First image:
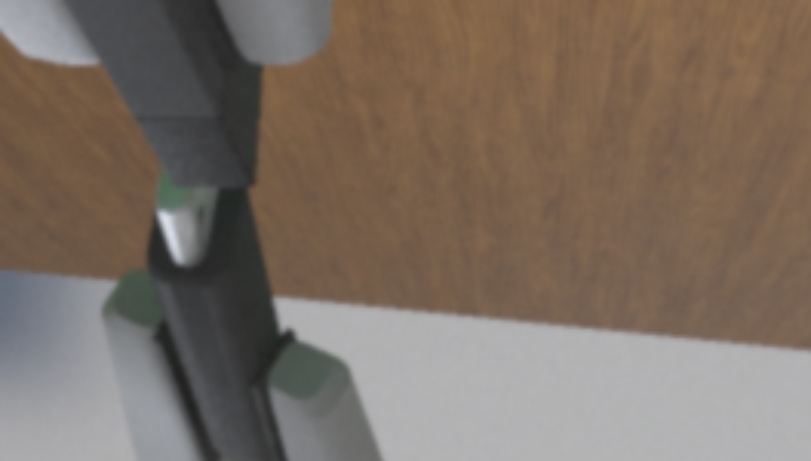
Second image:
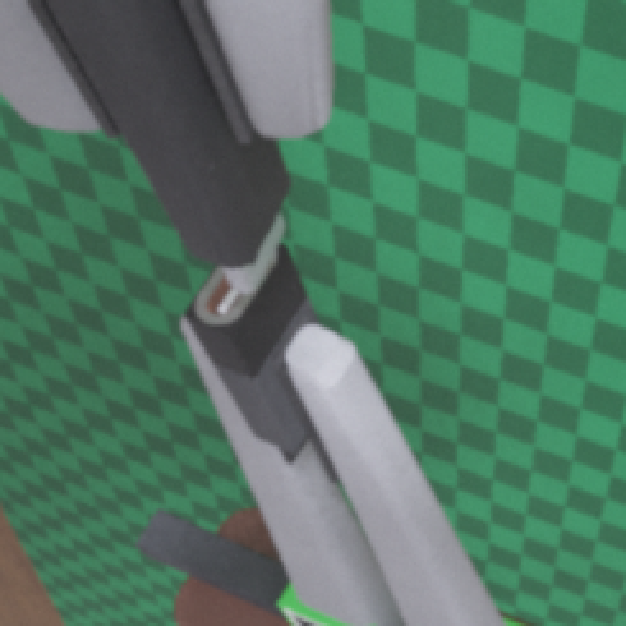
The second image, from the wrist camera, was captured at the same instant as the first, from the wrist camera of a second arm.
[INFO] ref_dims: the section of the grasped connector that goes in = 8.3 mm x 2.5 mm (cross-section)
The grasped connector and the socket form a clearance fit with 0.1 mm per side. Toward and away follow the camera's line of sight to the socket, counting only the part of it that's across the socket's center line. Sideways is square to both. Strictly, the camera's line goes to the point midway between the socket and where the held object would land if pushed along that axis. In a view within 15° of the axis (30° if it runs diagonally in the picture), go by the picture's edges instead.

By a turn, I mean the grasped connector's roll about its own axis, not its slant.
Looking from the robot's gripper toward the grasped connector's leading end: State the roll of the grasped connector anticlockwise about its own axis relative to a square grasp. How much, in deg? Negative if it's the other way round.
-20.4

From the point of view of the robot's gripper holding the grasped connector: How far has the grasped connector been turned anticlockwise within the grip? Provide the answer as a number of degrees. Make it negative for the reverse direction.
-20.4
